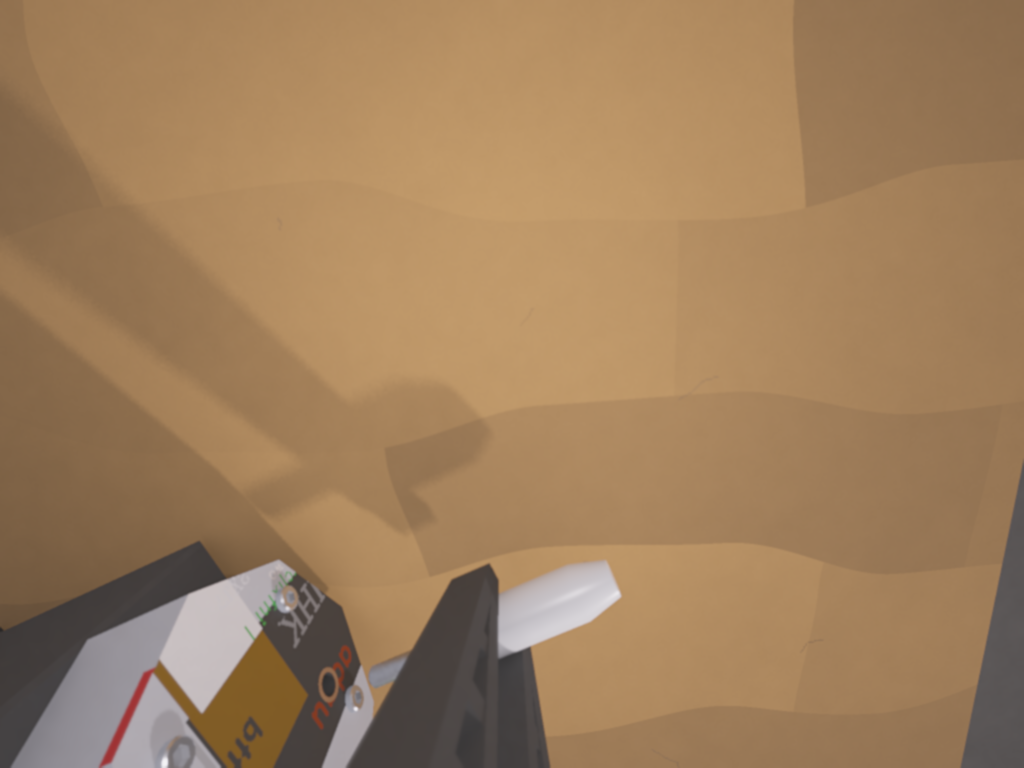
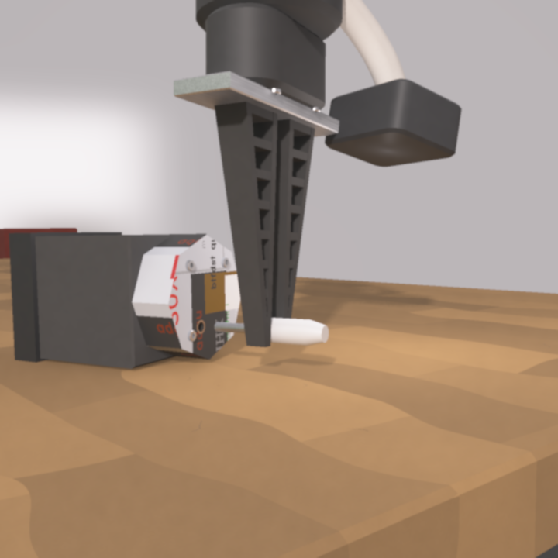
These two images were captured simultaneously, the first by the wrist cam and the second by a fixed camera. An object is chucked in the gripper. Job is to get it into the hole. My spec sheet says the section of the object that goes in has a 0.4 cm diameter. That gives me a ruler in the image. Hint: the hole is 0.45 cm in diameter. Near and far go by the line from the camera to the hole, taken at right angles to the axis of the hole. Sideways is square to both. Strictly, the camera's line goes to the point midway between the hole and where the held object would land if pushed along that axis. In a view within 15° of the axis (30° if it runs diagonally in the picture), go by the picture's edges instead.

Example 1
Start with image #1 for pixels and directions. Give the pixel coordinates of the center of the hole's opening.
[328, 684]
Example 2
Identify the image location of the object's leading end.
[372, 677]
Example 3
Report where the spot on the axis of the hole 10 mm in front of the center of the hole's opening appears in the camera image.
[372, 666]
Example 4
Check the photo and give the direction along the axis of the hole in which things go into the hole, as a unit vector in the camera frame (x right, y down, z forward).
[-0.90, 0.42, 0.08]
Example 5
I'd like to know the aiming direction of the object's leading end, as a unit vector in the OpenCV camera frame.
[-0.90, 0.42, 0.08]
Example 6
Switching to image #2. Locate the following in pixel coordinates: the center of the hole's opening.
[201, 326]
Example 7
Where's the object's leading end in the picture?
[216, 326]
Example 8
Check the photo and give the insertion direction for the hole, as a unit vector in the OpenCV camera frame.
[-0.87, -0.02, 0.48]
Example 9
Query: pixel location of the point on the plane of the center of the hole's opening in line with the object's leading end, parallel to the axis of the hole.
[198, 325]
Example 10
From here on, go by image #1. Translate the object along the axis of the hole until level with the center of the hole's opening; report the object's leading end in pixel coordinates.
[331, 694]
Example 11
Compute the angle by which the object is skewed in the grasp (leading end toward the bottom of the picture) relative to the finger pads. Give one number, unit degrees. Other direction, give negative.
0
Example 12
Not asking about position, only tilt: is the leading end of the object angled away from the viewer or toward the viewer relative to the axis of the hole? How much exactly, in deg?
0°
